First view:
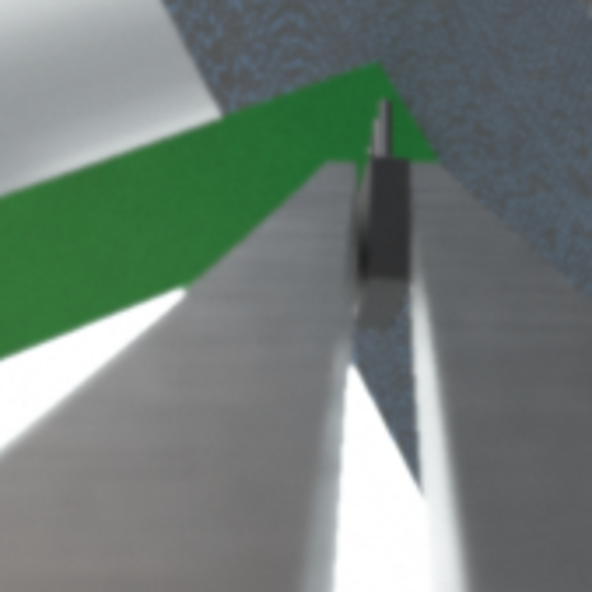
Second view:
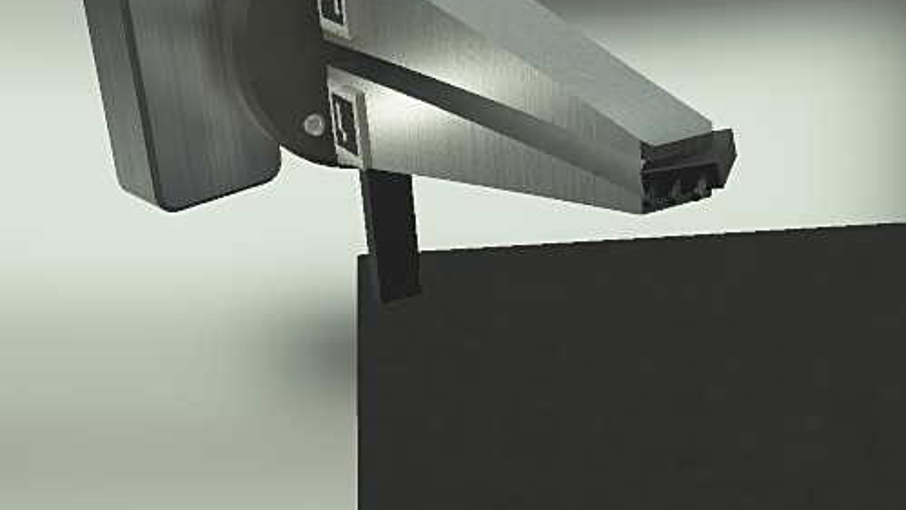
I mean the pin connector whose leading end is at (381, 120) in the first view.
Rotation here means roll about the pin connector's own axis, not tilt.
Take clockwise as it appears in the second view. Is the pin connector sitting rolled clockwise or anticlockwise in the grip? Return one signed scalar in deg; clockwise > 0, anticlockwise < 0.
-10
